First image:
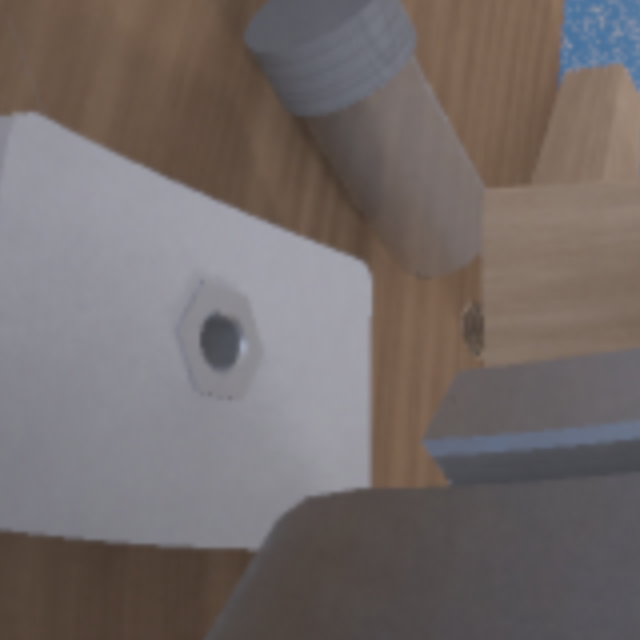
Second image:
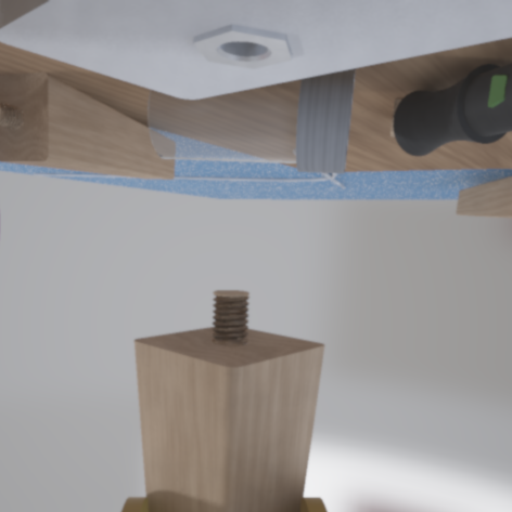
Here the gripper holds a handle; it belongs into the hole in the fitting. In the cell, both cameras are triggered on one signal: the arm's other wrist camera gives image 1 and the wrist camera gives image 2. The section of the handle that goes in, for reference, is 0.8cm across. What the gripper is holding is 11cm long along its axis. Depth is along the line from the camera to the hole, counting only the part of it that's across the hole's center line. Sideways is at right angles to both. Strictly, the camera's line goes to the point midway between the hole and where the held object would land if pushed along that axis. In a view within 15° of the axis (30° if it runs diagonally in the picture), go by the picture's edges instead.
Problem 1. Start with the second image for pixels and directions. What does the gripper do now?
Swing the handle's rear end 2 degrees to the left, pivoting on its tip. Shift the handle 0.7 mm to the left and 2.1 mm nearer to the camera. Then guide it straight in.
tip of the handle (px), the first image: x=475, y=330
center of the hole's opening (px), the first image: x=223, y=342
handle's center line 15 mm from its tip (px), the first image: x=573, y=323
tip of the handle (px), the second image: x=231, y=291
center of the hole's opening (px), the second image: x=244, y=51
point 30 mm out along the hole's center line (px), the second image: x=233, y=213
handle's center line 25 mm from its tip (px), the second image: x=227, y=404
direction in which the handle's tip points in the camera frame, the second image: [0.03, -0.98, -0.18]
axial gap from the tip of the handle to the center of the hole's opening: 46.1 mm
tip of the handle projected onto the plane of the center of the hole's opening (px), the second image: x=247, y=56
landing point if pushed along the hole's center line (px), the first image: x=228, y=330
